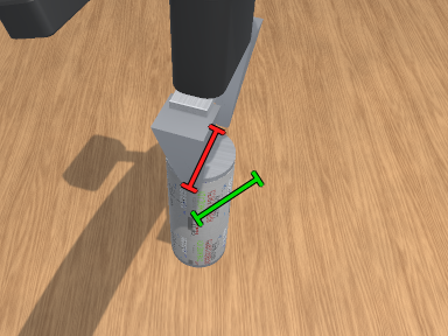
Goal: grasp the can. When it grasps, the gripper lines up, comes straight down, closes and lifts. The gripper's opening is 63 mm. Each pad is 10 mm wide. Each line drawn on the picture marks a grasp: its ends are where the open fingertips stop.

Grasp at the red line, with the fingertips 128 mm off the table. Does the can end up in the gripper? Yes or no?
Yes
